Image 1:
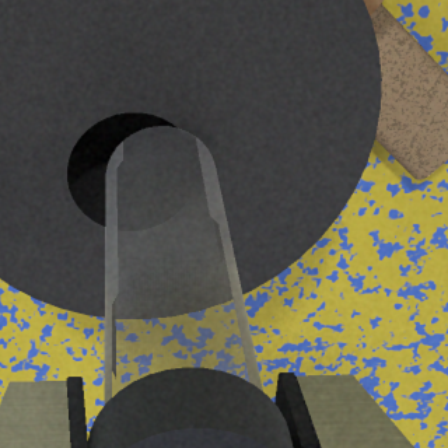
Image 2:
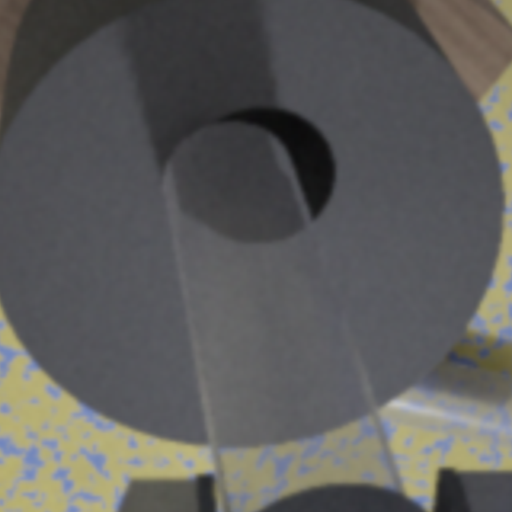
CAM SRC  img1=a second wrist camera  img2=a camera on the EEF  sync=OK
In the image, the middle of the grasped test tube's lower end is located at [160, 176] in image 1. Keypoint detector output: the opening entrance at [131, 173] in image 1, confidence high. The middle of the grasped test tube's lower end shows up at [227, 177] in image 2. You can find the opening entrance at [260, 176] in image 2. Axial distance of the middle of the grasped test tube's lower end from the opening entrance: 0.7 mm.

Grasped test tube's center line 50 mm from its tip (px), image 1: [173, 306]
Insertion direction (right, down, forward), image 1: [0.01, -0.53, 0.85]
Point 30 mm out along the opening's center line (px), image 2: [283, 269]
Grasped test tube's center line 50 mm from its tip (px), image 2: [277, 363]
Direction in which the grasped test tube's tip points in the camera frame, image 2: [-0.09, -0.61, 0.78]
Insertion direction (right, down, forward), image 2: [-0.05, -0.58, 0.81]
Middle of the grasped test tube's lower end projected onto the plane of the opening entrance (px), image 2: [227, 175]
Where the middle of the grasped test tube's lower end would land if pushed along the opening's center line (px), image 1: [160, 175]

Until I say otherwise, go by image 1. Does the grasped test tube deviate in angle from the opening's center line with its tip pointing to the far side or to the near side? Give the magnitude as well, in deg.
Far side, 3°

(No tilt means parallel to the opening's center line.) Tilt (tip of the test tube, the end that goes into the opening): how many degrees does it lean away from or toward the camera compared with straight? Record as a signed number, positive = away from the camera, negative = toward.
3°

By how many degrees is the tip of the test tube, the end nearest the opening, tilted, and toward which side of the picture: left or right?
2° to the right

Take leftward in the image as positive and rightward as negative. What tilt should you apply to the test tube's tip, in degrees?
2°

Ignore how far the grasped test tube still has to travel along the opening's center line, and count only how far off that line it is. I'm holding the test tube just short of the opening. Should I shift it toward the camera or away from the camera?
I should shift it toward the camera.

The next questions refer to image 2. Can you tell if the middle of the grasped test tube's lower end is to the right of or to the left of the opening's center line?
Left

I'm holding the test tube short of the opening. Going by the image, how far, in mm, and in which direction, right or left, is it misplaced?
5.1 mm, left
